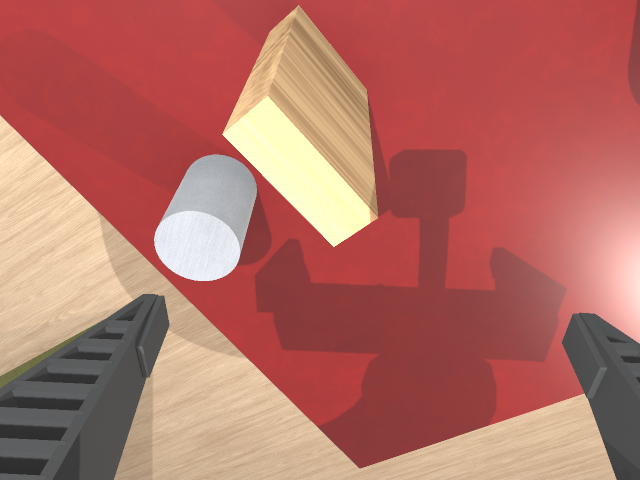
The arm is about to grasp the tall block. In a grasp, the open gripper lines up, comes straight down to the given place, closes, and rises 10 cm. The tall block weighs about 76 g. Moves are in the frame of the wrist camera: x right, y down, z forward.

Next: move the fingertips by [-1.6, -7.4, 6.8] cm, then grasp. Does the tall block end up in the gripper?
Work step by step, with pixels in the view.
Open fingertips: [175, 99] and [446, 109]
Their height above the table: 7.1 cm
Way in: clear.
The fingers overlap it by 5.3 cm from their tips.
Width at the pads: 4.0 cm
Once gripped, the pads press on it head-on.
Weight: about 76 g
Center of mass: [313, 106], 0.5 cm horizontally from the middle of where it's gripped
The pads can hold that.
Answer: Yes
